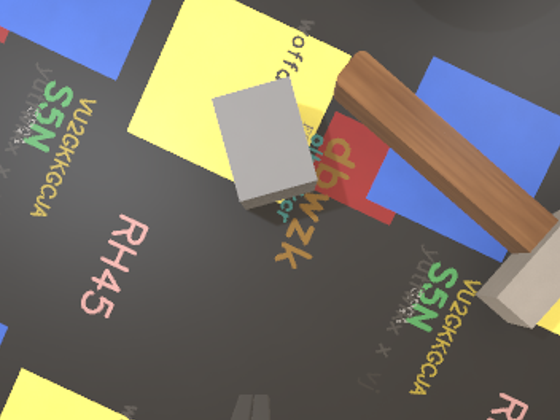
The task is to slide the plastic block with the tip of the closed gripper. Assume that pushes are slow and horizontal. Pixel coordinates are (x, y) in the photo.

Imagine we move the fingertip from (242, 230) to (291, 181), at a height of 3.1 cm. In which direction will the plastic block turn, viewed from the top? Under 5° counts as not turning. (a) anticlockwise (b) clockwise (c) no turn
a
